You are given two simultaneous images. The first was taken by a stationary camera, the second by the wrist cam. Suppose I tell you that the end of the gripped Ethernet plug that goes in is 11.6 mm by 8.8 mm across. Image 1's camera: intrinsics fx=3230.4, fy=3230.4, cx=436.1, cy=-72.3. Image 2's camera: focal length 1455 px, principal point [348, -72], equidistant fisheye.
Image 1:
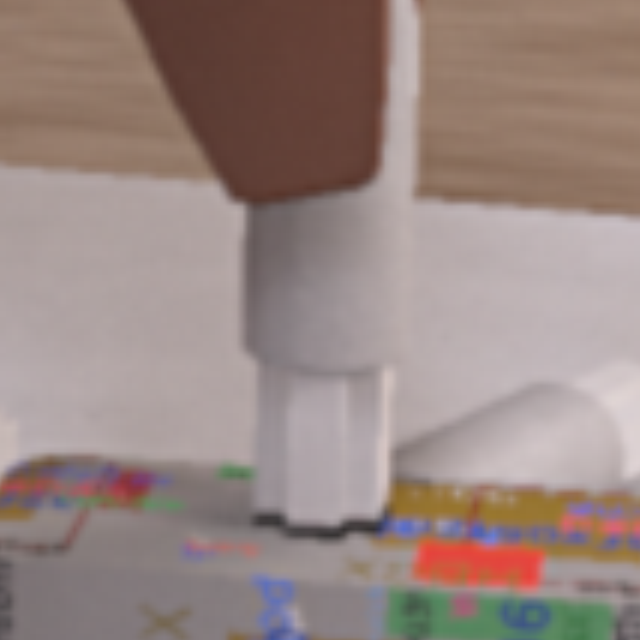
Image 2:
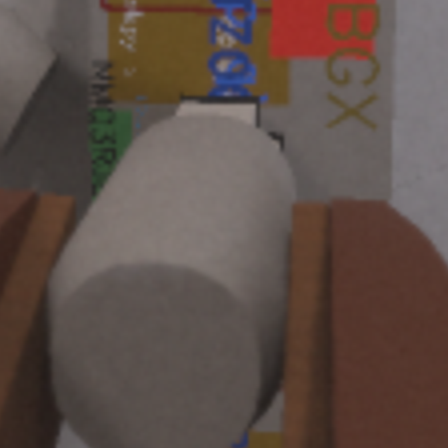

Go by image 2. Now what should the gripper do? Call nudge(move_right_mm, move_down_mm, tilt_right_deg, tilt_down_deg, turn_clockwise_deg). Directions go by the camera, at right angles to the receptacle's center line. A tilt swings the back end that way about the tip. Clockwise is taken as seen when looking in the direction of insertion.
nudge(0.0, -0.1, 0, 0, 0)
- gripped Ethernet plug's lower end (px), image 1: [321, 504]
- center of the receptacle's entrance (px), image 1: [322, 516]
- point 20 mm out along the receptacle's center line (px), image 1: [327, 310]
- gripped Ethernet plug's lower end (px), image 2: [218, 166]
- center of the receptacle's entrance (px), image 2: [219, 162]
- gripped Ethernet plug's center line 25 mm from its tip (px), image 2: [195, 239]
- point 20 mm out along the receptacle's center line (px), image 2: [201, 217]
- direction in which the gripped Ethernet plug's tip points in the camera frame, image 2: [-0.02, -0.05, 1.00]
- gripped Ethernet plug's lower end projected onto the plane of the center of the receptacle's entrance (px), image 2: [219, 163]
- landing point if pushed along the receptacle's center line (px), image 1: [320, 516]

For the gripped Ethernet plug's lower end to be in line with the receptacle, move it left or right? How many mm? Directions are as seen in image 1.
0.1 mm right
